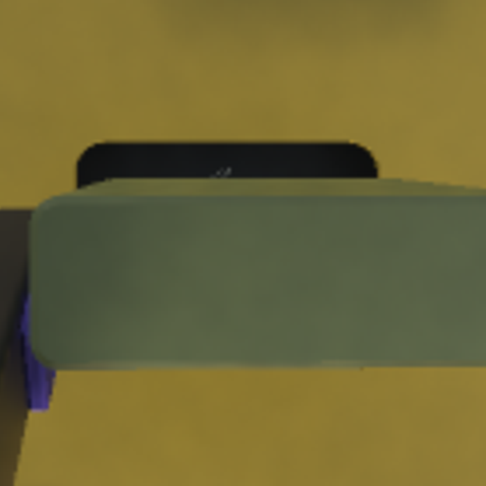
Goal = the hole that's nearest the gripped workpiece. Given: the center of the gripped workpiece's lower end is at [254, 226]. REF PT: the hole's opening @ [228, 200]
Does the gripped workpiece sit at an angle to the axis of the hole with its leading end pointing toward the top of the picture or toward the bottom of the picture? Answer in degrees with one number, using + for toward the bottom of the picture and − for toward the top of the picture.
0

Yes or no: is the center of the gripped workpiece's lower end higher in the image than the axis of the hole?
No

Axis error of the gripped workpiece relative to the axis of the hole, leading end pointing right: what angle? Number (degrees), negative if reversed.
0

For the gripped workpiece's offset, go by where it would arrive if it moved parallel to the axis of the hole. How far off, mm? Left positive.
-1.8 mm

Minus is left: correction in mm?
-1.8 mm

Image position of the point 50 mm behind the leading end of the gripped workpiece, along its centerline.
[288, 262]

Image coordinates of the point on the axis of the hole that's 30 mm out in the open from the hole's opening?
[239, 210]

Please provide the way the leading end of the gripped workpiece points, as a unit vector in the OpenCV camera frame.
[-0.06, -0.02, 1.00]

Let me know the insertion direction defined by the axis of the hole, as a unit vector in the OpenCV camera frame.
[-0.07, -0.02, 1.00]

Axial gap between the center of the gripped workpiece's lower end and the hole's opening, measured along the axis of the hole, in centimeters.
Can't tell exactly when looking along the axis: roughly 1.20 to 3.00 cm. A side view would help.

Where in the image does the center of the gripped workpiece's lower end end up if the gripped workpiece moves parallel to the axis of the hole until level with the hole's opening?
[245, 218]

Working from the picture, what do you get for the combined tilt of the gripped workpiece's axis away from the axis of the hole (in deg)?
0°

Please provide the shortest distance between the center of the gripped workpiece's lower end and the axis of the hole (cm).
0.27 cm
